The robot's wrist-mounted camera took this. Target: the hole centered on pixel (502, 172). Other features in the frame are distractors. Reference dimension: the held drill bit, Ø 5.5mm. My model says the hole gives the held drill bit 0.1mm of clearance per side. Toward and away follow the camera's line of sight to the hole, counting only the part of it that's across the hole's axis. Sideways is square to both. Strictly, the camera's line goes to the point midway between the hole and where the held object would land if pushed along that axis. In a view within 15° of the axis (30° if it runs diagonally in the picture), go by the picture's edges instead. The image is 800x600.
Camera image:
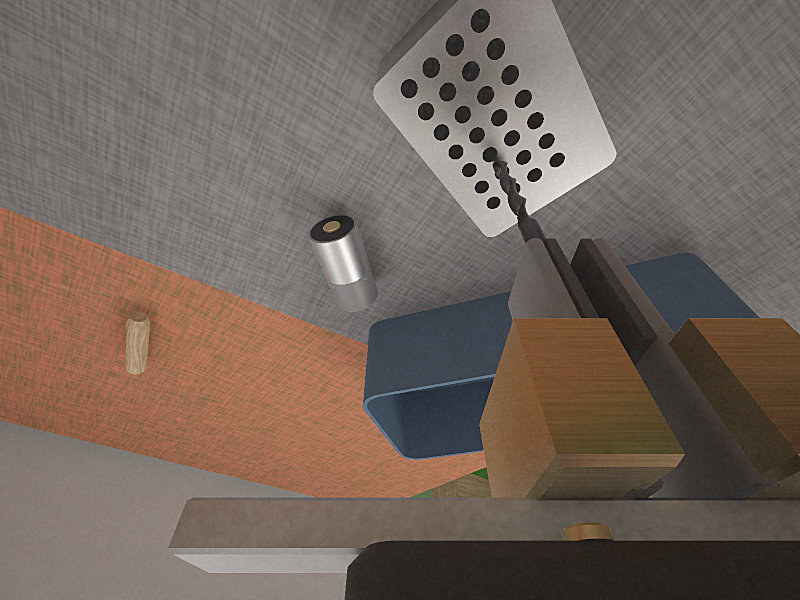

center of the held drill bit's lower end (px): (499, 164)
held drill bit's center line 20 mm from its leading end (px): (511, 188)
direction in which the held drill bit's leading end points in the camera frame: [0.01, -0.69, 0.72]
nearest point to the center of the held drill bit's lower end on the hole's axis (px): (502, 174)
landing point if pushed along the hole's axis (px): (499, 162)
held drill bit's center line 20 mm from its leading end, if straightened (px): (511, 188)
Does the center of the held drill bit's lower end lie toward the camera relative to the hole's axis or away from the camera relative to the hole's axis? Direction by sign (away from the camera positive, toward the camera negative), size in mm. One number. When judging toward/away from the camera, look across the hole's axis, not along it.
-4
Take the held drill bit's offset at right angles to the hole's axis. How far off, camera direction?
4 mm too close to the camera.
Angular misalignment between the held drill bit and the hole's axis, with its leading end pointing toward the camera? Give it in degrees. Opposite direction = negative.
0
